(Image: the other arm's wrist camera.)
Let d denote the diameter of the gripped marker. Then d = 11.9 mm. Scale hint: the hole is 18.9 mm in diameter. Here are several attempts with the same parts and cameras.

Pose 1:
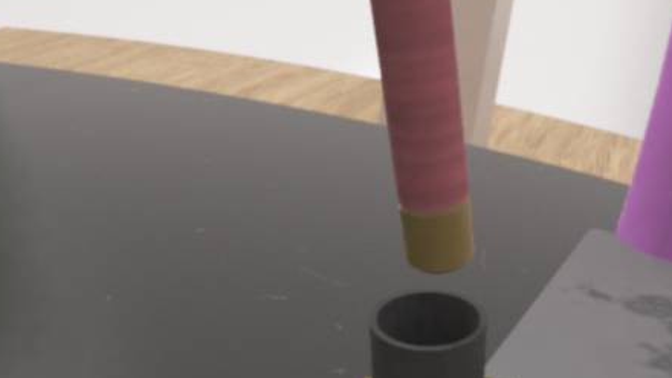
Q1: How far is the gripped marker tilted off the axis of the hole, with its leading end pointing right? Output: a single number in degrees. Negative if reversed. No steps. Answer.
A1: 6

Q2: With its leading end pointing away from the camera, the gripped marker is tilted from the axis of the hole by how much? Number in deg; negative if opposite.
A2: 5

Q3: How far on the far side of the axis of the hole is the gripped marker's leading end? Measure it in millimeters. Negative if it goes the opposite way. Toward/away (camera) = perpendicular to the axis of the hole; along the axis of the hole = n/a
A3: -0.2

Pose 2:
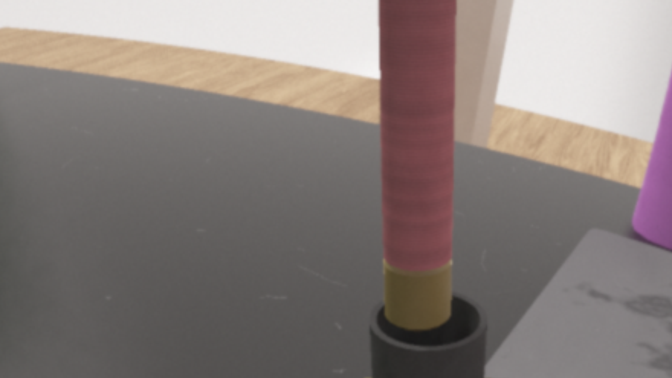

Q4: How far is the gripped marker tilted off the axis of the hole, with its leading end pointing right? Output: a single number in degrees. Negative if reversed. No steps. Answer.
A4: 0

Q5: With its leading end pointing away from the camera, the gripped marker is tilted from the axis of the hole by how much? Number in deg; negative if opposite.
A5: 0

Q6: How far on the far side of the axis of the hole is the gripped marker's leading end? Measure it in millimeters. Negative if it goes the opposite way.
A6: -0.1

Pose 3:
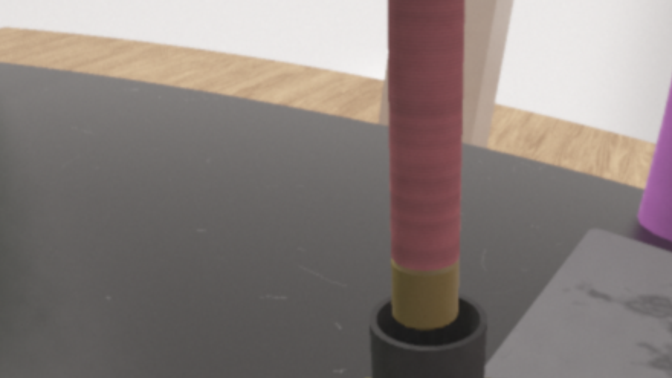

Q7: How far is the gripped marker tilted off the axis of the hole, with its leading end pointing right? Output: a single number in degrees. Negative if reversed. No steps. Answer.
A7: 0

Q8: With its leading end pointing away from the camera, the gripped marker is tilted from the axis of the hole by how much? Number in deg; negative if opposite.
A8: 0

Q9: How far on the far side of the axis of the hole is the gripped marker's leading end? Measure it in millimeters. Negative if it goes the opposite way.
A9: 0.4

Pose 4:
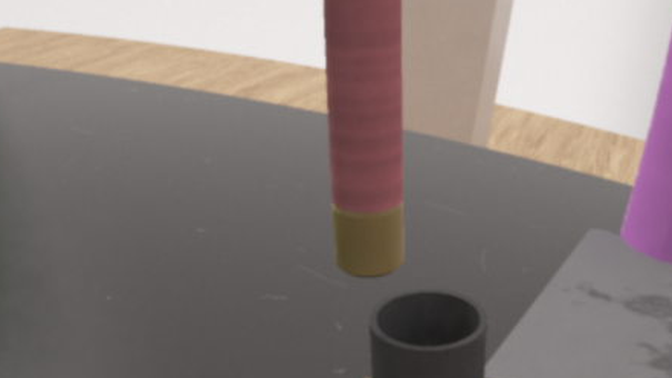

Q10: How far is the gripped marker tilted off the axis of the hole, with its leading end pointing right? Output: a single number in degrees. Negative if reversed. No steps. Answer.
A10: 0

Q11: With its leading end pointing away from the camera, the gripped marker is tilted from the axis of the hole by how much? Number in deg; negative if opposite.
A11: 0

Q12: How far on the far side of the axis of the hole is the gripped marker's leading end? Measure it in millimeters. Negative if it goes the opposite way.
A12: -0.6

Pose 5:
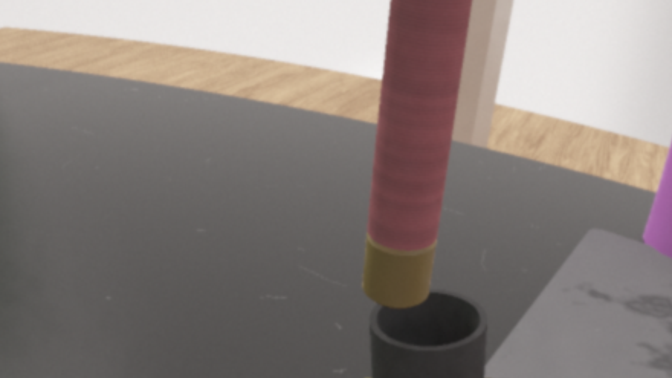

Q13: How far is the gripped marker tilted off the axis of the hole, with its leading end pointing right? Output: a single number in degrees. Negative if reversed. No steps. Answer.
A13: -7

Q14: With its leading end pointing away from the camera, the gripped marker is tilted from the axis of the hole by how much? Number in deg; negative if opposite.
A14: 5

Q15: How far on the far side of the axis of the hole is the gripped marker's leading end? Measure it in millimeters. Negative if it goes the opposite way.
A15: -0.6

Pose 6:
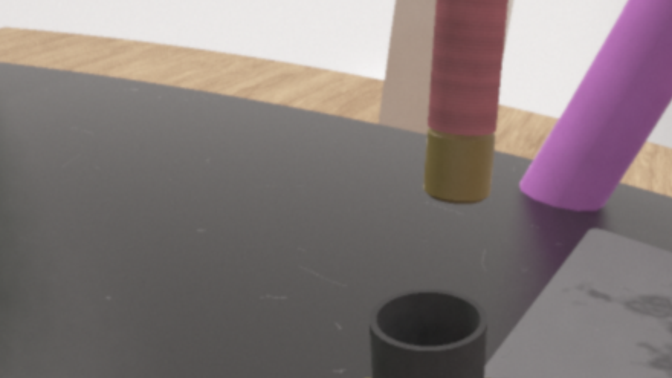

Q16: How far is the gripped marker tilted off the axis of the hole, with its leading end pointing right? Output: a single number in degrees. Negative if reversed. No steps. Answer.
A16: -4

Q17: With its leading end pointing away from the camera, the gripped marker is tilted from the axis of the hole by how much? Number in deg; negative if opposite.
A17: -5

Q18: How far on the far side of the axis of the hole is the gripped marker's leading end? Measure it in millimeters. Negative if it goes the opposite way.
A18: 7.5

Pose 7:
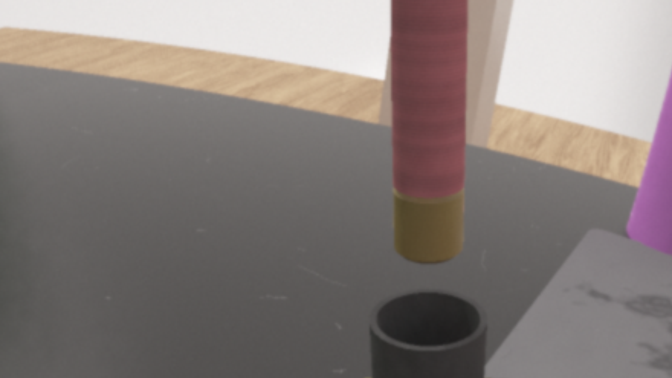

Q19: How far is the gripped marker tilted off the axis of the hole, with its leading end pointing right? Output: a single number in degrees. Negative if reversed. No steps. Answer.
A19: 0

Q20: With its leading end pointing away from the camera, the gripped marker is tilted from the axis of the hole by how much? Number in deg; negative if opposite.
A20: 0

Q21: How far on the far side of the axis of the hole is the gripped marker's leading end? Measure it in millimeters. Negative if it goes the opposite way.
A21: 0.0

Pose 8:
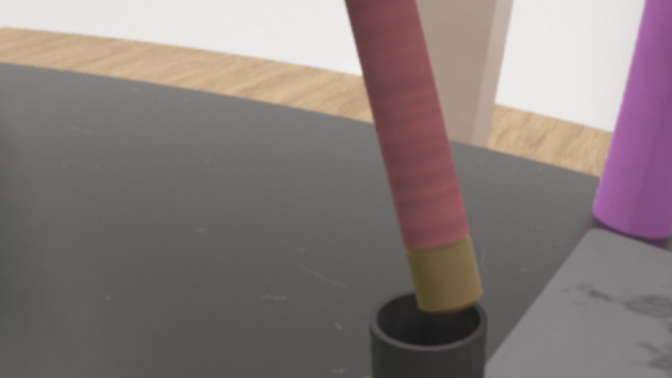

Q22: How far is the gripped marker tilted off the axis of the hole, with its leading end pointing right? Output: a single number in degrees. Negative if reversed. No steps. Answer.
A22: 13

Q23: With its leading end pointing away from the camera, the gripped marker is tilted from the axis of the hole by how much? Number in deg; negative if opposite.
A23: -14

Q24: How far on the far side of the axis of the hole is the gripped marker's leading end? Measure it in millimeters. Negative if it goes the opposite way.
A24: 1.9
